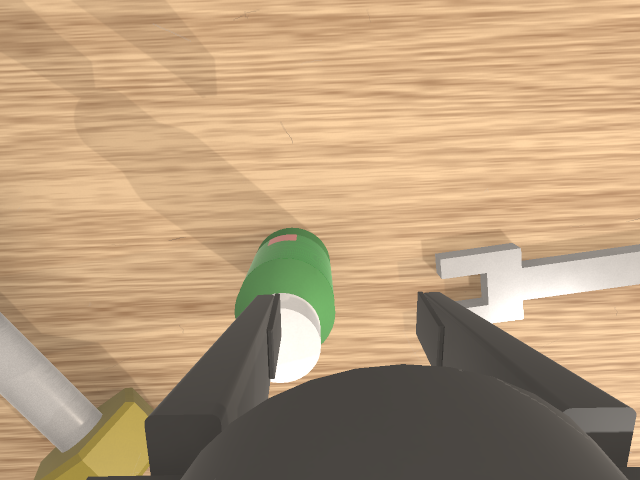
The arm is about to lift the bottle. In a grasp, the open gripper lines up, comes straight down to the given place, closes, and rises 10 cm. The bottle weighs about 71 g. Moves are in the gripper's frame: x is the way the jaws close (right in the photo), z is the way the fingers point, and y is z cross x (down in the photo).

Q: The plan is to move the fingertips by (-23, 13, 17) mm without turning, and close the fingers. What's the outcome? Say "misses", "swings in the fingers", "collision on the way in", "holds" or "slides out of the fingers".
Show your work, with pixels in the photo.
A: Open fingertips: (223, 327) and (343, 326)
Their height above the table: 79 mm
Way in: clear.
The fingers overlap it by 14 mm from their tips.
Width at the pads: 27 mm
Once gripped, the pads press on it head-on.
Weight: about 71 g
Center of mass: (288, 291), 1 mm horizontally from the middle of where it's gripped
The pads can hold that.
Answer: holds
